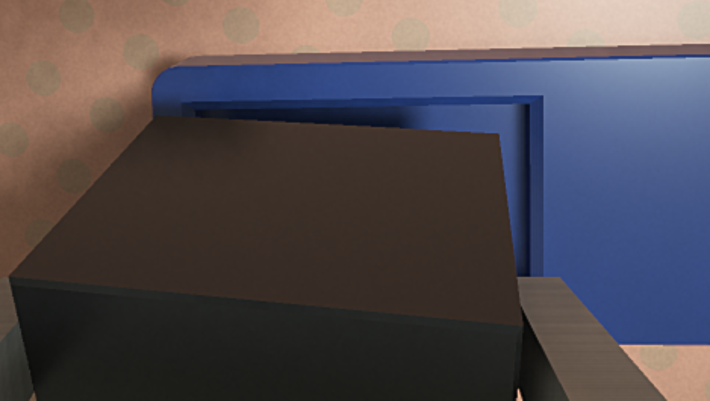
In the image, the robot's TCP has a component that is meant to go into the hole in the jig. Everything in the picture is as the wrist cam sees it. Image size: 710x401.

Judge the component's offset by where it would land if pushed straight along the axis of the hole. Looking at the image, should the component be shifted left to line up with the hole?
No

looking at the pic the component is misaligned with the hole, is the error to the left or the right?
to the left

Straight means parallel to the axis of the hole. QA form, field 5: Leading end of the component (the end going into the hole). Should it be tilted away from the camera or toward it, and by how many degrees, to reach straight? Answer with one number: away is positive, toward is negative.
14°

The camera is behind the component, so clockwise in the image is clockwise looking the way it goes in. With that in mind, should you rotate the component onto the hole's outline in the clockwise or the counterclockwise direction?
Rotate it in the counterclockwise direction.

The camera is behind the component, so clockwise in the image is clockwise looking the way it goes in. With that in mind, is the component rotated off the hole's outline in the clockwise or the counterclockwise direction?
It's rotated off in the clockwise direction.

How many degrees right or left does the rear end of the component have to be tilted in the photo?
3° right.

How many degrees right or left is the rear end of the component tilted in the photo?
3° left.

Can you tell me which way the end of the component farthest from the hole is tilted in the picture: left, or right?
Left

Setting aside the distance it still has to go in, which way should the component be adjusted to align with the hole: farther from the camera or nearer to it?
Farther

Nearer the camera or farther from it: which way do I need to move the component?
Farther from it.
